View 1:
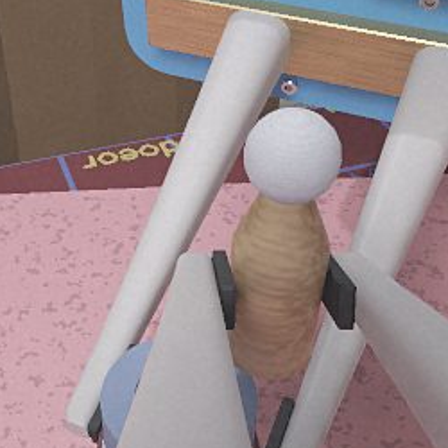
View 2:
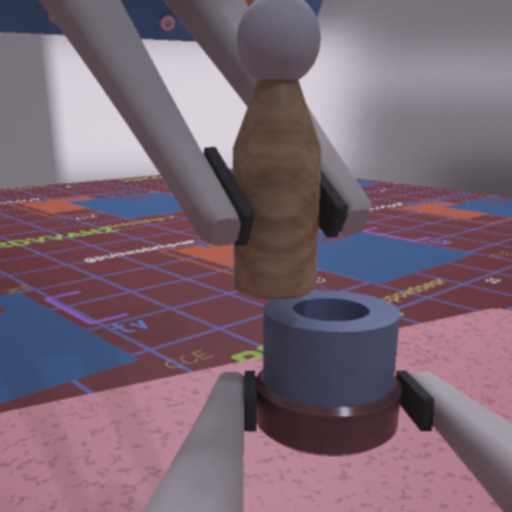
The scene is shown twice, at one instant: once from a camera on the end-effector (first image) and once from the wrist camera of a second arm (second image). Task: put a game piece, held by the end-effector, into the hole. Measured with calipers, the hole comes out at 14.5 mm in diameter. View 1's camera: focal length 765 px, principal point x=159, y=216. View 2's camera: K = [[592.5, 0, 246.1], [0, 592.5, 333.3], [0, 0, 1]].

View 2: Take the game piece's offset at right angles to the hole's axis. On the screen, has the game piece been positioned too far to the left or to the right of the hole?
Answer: It has been positioned too far to the left.
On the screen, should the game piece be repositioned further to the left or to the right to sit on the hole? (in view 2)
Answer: It should be repositioned further to the right.
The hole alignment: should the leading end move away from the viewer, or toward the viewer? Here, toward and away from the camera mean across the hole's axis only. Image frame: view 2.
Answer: Away
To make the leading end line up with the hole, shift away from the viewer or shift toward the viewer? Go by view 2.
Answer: Away
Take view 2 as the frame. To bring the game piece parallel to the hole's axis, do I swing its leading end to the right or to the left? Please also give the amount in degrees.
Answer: 0°
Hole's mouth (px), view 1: x=179, y=395
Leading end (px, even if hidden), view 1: x=267, y=346
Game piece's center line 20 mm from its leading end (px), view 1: x=279, y=257
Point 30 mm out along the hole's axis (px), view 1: x=181, y=263
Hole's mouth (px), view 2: x=330, y=309
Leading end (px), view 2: x=274, y=288
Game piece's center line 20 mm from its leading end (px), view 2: x=276, y=166
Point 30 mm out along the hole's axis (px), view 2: x=339, y=142
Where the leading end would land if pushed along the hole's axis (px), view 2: x=273, y=326
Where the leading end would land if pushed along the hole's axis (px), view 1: x=263, y=373
